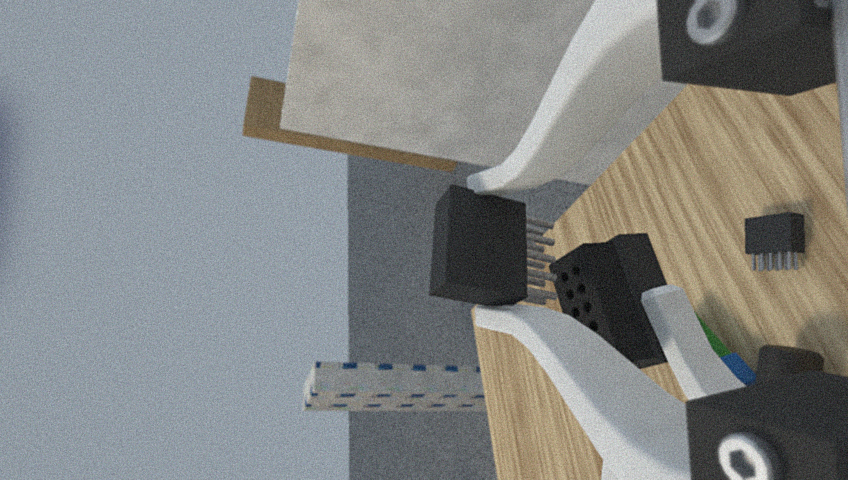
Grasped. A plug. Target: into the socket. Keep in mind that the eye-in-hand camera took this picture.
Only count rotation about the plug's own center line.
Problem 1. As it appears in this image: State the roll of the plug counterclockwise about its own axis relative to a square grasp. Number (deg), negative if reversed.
20.5

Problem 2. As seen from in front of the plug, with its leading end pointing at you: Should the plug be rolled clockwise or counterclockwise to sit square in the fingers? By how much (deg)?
counterclockwise, 20.5°
